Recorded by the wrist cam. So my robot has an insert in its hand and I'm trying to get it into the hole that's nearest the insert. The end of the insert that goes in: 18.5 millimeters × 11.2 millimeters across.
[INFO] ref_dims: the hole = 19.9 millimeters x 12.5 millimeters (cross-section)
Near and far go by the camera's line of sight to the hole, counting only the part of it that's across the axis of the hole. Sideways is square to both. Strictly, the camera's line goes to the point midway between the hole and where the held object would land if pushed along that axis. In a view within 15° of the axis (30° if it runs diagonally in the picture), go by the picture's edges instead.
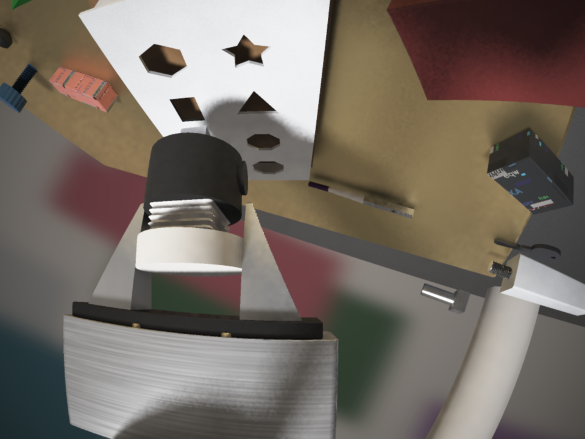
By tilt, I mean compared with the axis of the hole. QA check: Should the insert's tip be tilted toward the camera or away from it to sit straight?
The tip should be tilted 2.0° toward the camera.
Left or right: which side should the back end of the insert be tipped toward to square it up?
Left
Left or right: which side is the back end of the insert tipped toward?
Right
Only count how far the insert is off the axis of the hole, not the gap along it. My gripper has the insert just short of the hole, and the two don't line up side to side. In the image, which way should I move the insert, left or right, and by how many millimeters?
Left, 8 mm
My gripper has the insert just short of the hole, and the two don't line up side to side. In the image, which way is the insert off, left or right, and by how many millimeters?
Right, 8 mm
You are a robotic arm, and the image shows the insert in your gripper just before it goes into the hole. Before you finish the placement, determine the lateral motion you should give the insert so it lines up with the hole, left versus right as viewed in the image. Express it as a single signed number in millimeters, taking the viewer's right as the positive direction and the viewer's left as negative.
-8 mm
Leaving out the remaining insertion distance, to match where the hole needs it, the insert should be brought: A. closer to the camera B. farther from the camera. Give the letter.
B
